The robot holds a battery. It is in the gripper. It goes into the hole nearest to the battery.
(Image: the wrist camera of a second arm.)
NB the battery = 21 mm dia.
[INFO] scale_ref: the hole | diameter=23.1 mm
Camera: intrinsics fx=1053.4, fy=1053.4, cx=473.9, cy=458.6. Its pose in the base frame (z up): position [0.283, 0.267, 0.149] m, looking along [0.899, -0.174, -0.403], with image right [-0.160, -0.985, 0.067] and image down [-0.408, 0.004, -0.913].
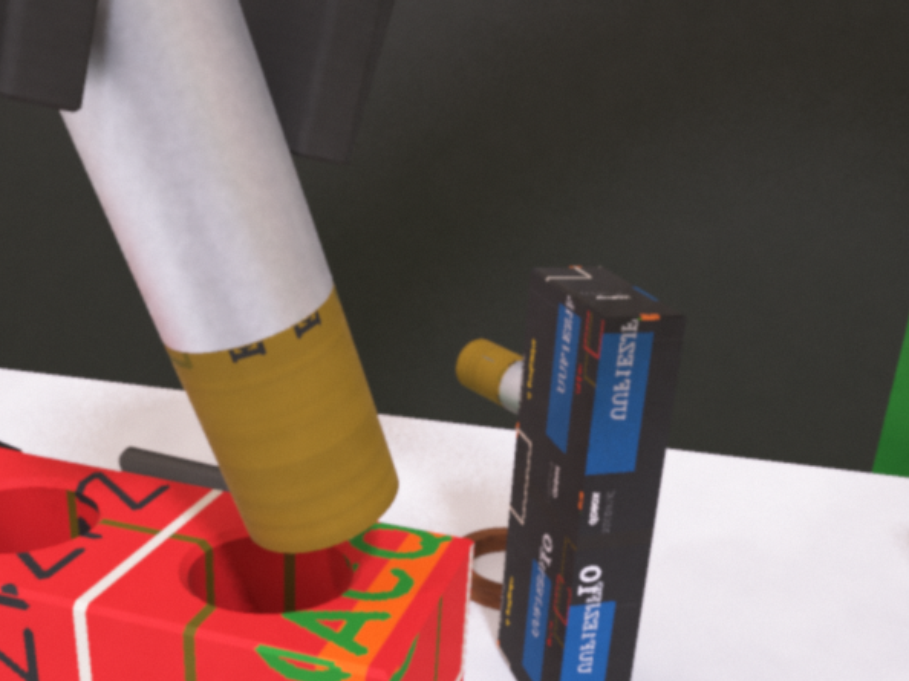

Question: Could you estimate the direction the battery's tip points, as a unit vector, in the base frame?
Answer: [0.11, -0.32, -0.94]

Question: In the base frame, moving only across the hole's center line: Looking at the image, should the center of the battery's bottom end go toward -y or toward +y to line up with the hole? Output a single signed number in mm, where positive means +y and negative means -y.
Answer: 7

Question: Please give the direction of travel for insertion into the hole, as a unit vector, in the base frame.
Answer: [0.00, 0.00, -1.00]

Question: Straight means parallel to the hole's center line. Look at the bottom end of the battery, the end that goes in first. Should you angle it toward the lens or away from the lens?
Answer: toward

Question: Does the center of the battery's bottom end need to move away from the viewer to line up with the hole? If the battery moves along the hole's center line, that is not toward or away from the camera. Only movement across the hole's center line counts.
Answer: Yes

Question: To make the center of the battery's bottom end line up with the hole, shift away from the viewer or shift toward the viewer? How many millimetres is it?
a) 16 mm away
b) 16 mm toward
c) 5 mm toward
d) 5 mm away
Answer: d

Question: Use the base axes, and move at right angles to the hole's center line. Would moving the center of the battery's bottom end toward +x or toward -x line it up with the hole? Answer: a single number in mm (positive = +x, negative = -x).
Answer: 5

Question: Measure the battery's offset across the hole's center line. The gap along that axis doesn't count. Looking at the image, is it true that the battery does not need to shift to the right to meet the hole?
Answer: Yes

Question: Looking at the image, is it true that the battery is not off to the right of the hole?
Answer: No

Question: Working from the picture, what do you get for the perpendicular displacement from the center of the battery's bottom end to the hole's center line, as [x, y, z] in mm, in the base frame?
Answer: [5.2, 7.1, 0.0]
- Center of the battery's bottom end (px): x=324, y=504
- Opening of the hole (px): x=271, y=565
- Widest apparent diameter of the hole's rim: 166 px
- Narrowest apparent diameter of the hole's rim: 81 px
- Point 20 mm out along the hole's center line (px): x=270, y=434
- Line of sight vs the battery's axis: 58°
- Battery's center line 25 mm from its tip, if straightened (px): x=326, y=322
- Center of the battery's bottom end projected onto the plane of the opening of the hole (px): x=323, y=583
